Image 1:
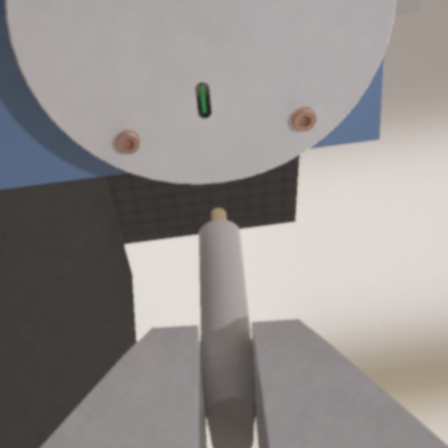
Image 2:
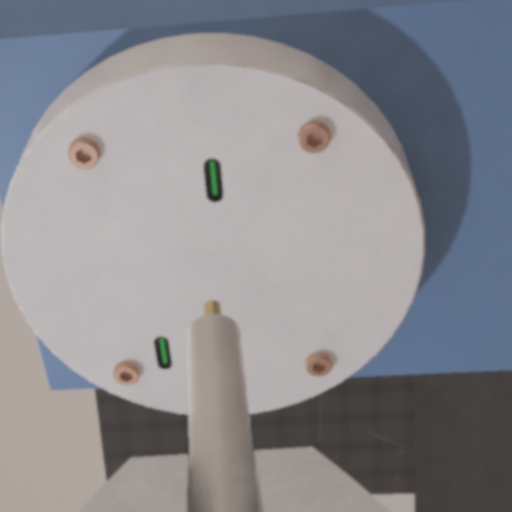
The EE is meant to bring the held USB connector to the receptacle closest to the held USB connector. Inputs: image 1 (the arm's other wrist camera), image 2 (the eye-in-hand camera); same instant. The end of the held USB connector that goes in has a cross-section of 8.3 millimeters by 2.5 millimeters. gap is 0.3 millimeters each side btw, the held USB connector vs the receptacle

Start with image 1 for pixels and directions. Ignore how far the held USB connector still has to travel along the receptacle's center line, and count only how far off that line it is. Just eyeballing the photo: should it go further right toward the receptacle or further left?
It should go further right.
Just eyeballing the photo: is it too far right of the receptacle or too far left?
It's too far left.
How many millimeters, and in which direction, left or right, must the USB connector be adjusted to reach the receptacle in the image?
1.4 mm, right
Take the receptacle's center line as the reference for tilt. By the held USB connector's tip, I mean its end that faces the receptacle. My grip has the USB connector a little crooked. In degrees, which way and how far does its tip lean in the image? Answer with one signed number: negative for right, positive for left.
-4°
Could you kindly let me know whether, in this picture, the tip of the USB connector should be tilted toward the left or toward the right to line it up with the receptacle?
The tip should be tilted toward the left.
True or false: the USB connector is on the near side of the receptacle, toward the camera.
False
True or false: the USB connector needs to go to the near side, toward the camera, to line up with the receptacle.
True
